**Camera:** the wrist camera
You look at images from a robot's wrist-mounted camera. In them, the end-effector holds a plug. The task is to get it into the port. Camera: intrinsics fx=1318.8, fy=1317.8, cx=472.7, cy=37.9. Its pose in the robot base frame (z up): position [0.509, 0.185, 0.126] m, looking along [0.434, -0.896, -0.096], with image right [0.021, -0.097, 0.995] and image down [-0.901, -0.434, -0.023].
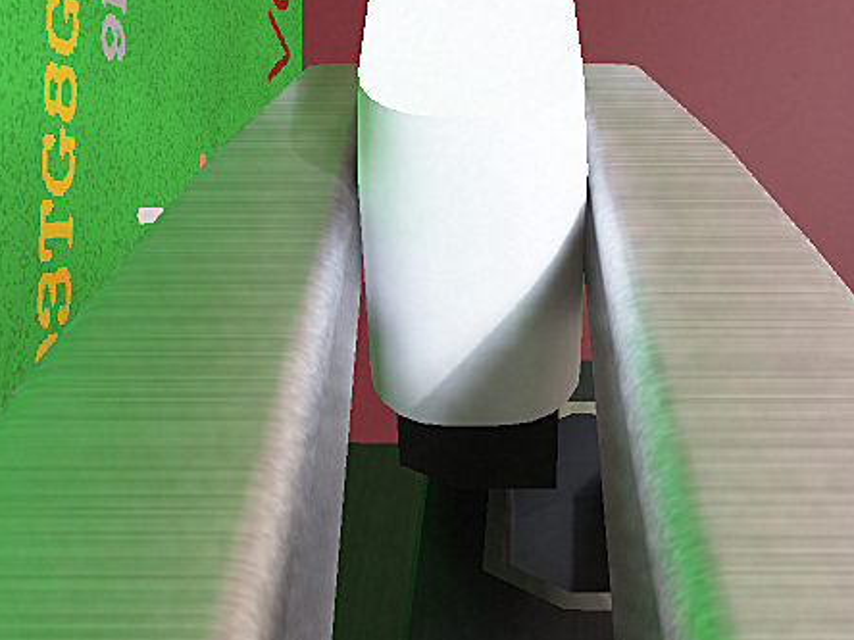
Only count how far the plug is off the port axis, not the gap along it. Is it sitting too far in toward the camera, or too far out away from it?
Too far out away from it

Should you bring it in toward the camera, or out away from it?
In toward the camera

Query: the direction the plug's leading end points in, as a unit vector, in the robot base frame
[-0.57, -0.82, -0.05]

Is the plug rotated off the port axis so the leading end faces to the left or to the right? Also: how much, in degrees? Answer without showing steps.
3 degrees left

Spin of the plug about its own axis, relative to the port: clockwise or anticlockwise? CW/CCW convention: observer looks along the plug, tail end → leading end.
Anticlockwise

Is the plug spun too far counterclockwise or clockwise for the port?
Counterclockwise

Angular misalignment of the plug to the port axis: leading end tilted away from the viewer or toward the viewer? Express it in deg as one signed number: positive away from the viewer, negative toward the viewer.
0

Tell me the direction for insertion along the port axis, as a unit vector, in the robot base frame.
[-0.56, -0.83, 0.00]

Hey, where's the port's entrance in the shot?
(587, 497)

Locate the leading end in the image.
(477, 411)

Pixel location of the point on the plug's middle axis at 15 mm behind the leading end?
(474, 228)

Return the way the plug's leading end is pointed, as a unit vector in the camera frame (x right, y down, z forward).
[0.01, 0.87, 0.49]

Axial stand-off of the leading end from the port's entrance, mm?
3 mm

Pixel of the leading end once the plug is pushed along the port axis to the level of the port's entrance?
(480, 448)

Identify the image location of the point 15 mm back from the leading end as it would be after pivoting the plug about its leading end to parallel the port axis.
(460, 229)

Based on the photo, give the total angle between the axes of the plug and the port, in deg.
3
